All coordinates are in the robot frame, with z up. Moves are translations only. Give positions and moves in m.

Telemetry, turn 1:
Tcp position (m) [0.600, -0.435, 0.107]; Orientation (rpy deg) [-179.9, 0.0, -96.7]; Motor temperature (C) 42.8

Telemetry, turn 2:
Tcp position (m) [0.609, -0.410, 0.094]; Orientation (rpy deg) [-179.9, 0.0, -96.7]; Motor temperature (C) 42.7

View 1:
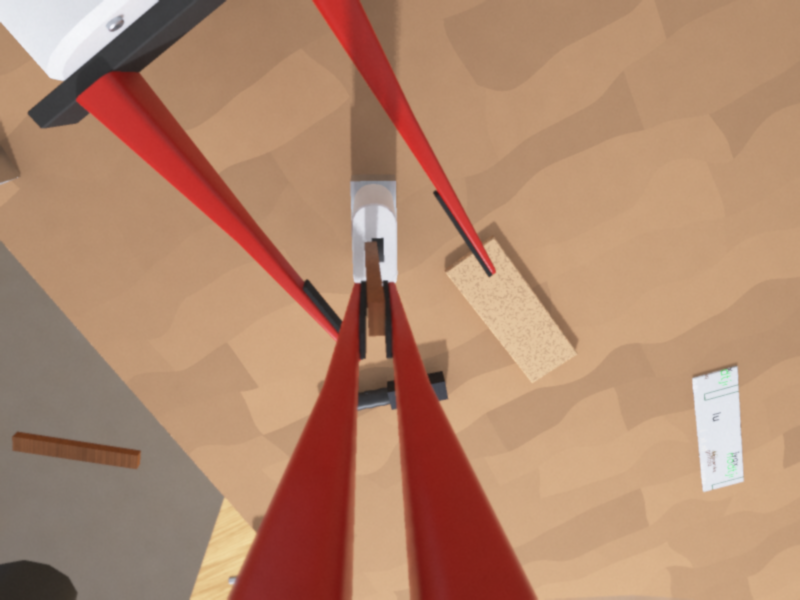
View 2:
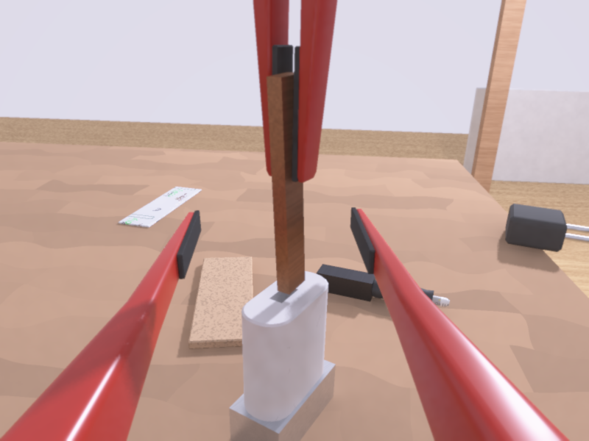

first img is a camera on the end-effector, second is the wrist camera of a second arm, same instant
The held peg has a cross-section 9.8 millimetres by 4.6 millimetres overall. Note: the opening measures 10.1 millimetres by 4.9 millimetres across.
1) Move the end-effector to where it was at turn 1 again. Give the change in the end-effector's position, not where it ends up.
[-0.009, -0.025, 0.013]
